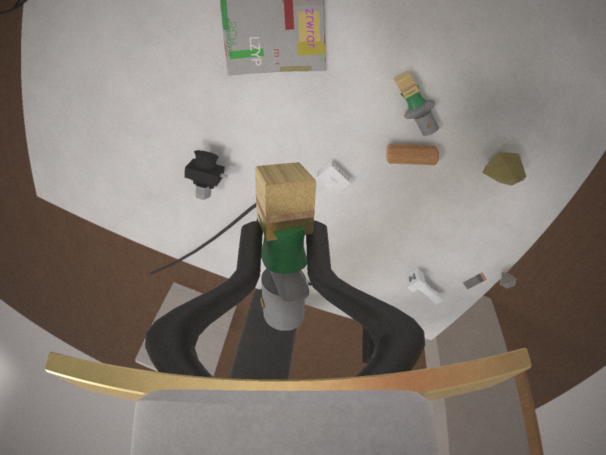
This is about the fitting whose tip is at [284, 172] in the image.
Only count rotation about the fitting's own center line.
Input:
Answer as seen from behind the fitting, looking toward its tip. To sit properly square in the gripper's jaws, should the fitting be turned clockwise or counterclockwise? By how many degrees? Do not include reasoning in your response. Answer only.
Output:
Counterclockwise, 17°
